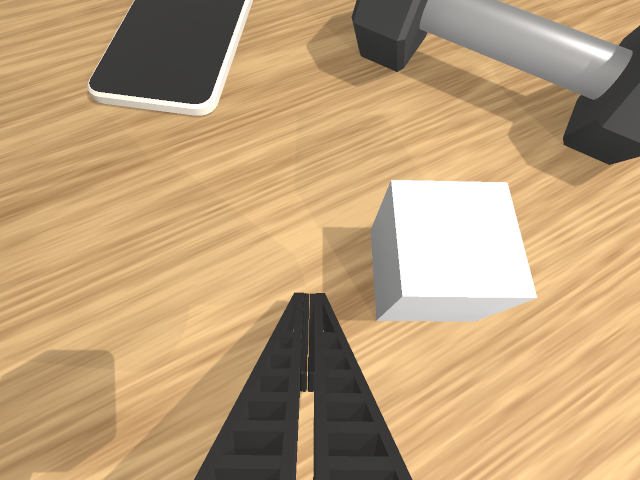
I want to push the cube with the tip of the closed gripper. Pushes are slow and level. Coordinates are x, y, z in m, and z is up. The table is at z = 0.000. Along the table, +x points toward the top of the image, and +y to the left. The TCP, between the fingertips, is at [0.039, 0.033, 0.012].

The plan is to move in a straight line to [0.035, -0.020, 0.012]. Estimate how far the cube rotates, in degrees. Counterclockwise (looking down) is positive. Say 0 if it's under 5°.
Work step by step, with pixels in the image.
The push goes from [309, 301] to [435, 310].
In the image, it goes mostly right.
The center of mass is at [436, 256]. Projected to the push's height, it's at [428, 265].
The push's line passes below the center of mass.
Pushing right, below the center of mass, turns it counterclockwise.
Answer: 41

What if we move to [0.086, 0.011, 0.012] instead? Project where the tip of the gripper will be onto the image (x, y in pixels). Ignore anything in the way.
[357, 203]

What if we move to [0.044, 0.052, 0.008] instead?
[264, 290]

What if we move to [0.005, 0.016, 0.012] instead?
[353, 388]
